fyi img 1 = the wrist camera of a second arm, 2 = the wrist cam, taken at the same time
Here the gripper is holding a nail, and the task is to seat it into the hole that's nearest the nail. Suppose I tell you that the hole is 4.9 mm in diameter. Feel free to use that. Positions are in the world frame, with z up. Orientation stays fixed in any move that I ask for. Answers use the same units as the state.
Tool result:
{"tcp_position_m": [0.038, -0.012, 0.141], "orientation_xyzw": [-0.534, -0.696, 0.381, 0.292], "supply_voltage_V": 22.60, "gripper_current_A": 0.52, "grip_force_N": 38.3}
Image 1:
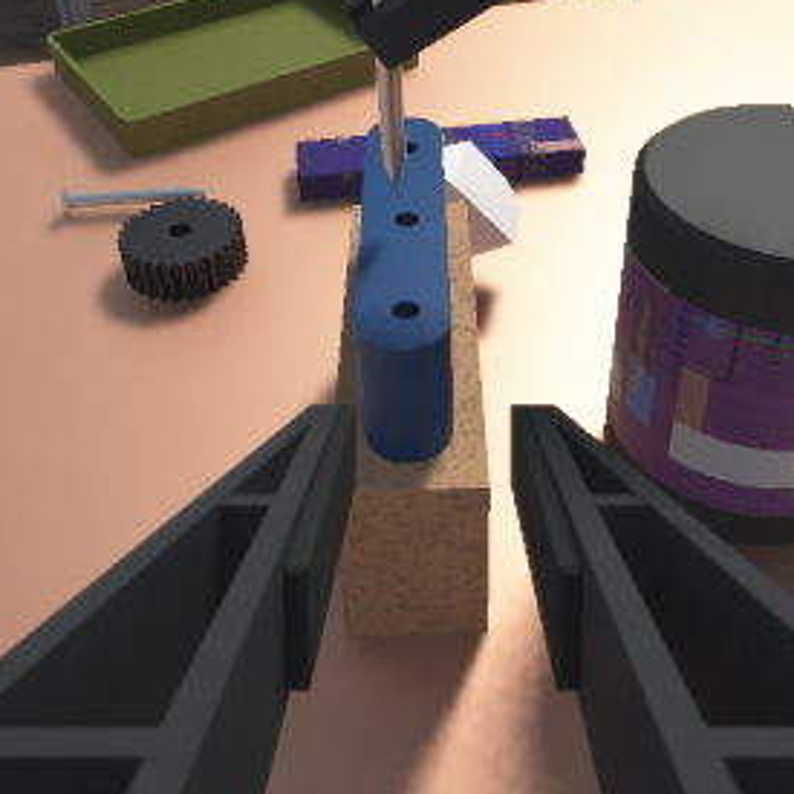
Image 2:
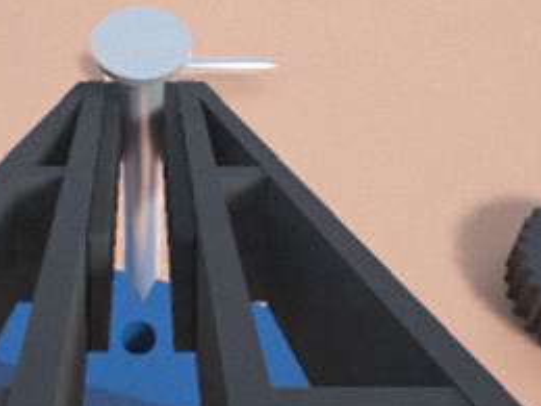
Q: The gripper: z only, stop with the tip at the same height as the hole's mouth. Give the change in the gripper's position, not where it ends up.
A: [0.000, 0.000, -0.007]
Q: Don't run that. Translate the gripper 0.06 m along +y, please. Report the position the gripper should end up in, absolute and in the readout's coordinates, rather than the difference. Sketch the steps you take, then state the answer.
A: Now at [0.038, -0.012, 0.141]
Move by [0.000, 0.060, 0.000]
x: 0.038 + 0.000 = 0.038
y: -0.012 + 0.060 = 0.048
z: 0.141 + 0.000 = 0.141
Answer: [0.038, 0.048, 0.141]
